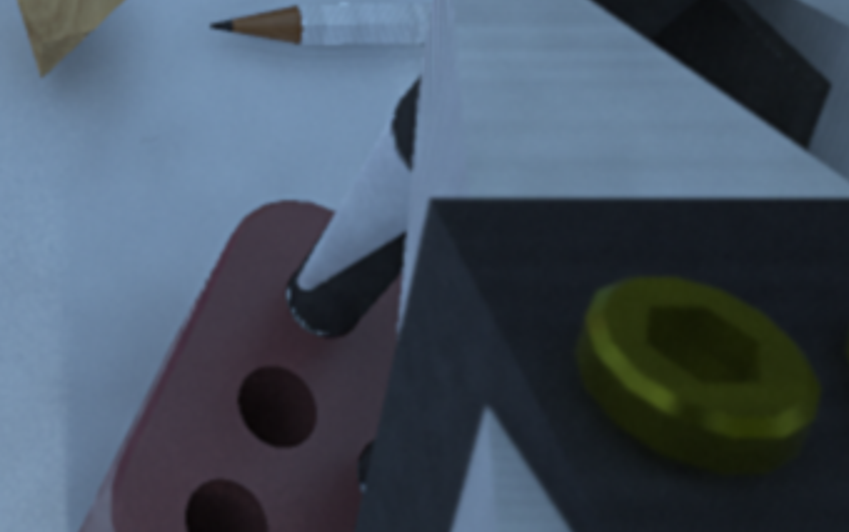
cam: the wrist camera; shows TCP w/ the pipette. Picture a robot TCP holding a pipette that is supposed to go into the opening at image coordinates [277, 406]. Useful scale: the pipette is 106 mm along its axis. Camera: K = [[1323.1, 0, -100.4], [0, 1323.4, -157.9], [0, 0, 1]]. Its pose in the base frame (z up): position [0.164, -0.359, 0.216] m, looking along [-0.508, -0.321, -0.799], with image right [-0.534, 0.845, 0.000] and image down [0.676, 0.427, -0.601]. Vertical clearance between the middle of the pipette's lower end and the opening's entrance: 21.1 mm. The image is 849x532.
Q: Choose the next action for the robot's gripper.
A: Tilt the pipette's upper end 4 degrees toward the top of the picture, pivoting on its tip. Move the pipette 8 mm toward the bottom of the picture. Then guide it straight in.
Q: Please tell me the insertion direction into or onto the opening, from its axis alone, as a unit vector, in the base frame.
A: [0.00, 0.00, -1.00]
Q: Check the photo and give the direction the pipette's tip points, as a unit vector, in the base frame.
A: [-0.06, -0.04, -1.00]
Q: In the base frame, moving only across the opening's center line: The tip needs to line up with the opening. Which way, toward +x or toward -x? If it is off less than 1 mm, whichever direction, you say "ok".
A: +x
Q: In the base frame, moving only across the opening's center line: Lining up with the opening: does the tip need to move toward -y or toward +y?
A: +y
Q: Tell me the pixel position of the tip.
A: (305, 282)
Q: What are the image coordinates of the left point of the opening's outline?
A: (238, 406)
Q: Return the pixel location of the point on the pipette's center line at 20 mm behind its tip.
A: (358, 228)
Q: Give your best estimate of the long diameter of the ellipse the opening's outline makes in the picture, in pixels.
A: 88
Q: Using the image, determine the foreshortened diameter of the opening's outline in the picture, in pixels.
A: 74
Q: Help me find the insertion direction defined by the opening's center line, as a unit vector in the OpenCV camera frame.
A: [0.00, 0.60, 0.80]
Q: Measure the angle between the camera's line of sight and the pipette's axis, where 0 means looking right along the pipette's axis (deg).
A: 22
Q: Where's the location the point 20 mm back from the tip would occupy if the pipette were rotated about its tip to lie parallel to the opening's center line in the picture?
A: (355, 214)
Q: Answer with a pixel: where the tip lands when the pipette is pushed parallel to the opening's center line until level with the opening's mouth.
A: (263, 339)
